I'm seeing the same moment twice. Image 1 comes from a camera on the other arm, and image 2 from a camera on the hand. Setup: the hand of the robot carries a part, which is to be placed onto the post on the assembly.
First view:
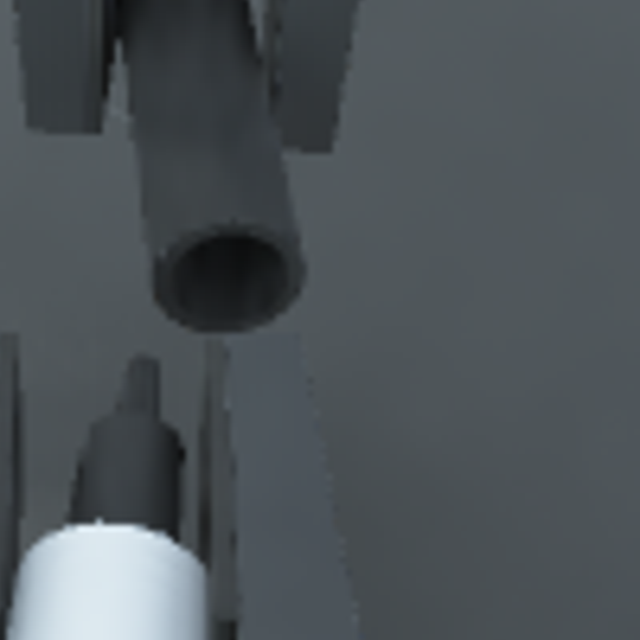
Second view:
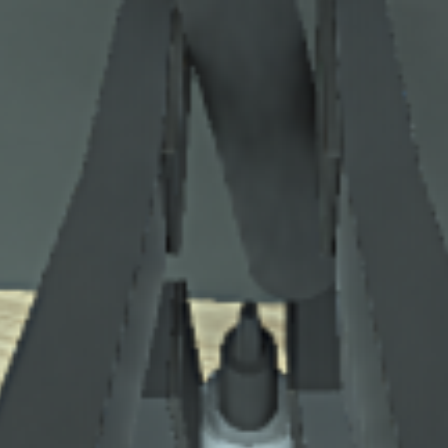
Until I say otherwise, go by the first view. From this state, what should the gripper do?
Swing the part's rear end 10 deg right, pivoting on its leading end. Shift the part 6 mm left. Then push it straight on.
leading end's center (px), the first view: (228, 279)
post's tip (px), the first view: (143, 367)
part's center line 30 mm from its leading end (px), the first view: (190, 51)
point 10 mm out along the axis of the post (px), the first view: (155, 275)
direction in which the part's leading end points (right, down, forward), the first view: [0.06, 0.52, -0.85]
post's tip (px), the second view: (249, 309)
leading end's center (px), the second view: (297, 254)
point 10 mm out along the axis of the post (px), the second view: (250, 260)
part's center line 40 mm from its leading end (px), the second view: (242, 21)
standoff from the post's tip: 11 mm
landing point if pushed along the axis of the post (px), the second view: (295, 307)
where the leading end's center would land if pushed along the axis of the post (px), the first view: (220, 377)
